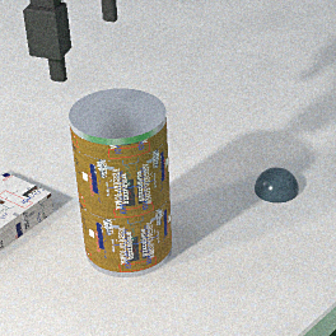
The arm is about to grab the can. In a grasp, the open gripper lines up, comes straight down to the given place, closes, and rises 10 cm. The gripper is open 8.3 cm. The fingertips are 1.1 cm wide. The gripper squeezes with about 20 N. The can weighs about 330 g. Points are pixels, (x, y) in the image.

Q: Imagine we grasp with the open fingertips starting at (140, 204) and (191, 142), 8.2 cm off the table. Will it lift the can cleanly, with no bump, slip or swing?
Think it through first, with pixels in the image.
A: Way in: clear.
The fingers overlap it by 4.0 cm from their tips.
They meet a corner or a slope.
That's too steep for friction to hold.
Answer: No
